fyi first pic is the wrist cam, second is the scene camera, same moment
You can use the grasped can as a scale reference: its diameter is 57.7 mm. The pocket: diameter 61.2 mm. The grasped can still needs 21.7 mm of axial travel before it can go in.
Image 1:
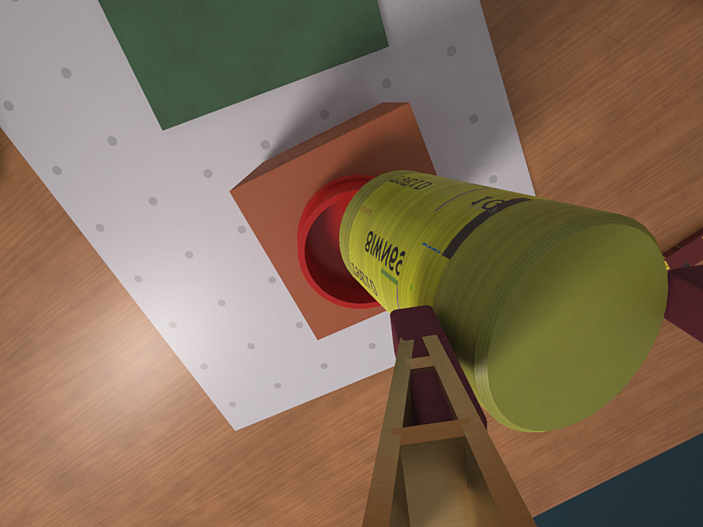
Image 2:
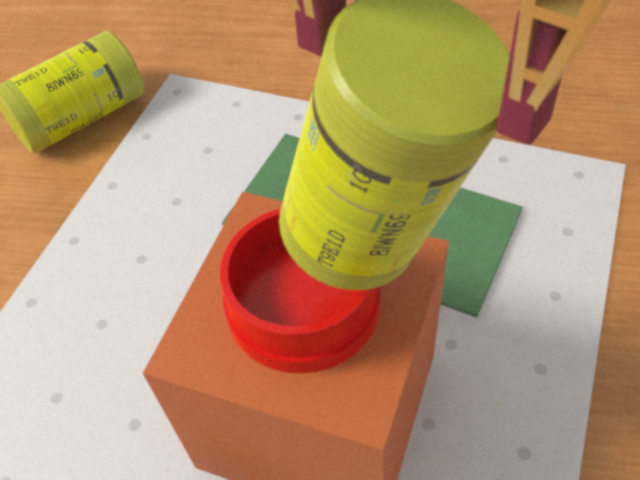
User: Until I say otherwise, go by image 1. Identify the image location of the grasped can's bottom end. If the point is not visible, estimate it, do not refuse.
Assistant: (396, 232)

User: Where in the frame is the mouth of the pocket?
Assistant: (362, 252)

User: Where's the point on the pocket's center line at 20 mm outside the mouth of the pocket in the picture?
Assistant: (364, 267)

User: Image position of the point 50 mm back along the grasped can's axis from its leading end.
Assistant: (457, 266)

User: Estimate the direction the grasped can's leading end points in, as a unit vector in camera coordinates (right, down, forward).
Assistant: [-0.33, -0.30, 0.89]

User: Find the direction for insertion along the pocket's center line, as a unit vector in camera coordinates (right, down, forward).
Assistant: [-0.05, -0.38, 0.93]

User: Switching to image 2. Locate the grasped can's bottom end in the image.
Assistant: (348, 227)

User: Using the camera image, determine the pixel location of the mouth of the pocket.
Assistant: (297, 265)

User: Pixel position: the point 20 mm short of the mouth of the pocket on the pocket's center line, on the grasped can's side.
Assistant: (293, 237)

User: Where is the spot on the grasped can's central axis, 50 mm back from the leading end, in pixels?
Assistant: (379, 160)

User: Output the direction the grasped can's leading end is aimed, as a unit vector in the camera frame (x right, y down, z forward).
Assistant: [-0.18, 0.46, 0.87]

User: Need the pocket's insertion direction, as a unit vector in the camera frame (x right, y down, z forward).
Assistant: [0.06, 0.61, 0.79]

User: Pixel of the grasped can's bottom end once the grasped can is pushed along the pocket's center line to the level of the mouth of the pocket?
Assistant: (350, 258)

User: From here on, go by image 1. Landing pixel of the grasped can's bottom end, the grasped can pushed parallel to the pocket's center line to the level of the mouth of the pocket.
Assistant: (390, 220)

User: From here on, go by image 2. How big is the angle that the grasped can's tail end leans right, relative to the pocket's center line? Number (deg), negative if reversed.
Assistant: 13.1

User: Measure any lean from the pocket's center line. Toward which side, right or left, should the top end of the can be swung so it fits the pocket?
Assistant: left

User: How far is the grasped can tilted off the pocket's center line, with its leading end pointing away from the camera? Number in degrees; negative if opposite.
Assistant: 10.6

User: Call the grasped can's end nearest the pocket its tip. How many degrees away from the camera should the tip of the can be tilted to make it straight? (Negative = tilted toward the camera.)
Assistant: -10.6°

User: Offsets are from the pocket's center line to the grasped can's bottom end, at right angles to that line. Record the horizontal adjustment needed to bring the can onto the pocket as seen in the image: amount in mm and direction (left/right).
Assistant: 23 mm left

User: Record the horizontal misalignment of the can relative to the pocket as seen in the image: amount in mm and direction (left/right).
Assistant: 23 mm right
